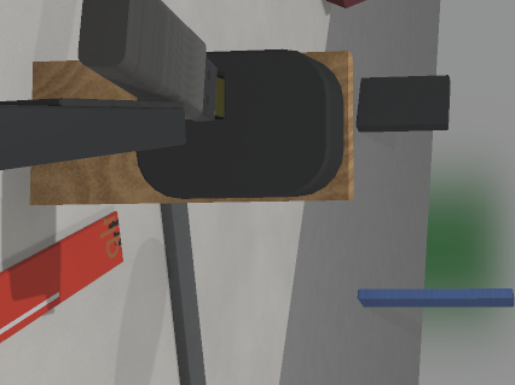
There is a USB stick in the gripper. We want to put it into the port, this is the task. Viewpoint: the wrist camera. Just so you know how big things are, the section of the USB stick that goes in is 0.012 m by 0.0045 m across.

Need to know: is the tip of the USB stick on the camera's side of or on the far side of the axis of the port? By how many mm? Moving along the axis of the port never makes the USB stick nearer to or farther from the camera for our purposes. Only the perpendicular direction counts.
camera's side, 10.2 mm
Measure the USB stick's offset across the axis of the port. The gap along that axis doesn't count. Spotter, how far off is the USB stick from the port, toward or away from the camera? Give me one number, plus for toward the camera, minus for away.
+10.2 mm
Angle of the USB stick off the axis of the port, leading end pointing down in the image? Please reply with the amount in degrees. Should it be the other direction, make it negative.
+9
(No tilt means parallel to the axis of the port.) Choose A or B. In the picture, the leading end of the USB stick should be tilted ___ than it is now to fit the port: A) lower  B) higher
B
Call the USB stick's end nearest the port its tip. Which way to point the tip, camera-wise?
Toward the camera.
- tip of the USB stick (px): [205, 94]
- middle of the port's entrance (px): [215, 95]
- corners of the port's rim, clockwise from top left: [205, 71], [224, 70], [224, 119], [205, 119]
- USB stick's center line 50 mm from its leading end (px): [106, 16]
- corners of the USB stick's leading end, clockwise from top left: [197, 67], [217, 67], [214, 121], [193, 121]
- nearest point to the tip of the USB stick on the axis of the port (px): [162, 81]
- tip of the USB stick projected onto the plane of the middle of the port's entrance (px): [252, 106]
